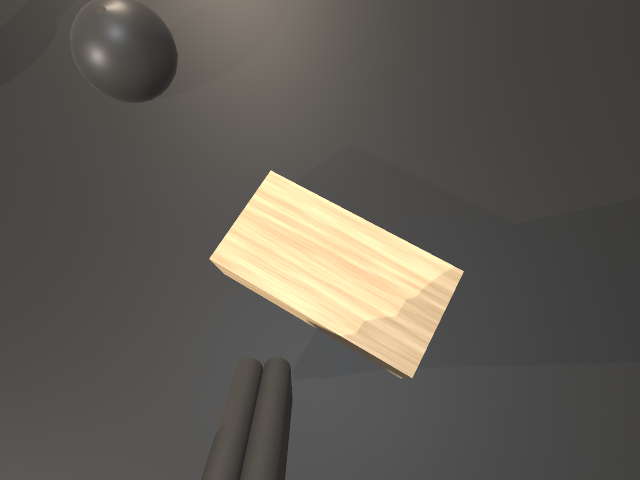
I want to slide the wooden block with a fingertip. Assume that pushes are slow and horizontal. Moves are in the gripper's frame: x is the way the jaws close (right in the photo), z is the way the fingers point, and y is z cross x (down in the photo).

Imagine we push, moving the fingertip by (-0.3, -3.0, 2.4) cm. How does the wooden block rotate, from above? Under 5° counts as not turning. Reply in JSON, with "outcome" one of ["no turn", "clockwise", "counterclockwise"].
{"outcome": "clockwise"}
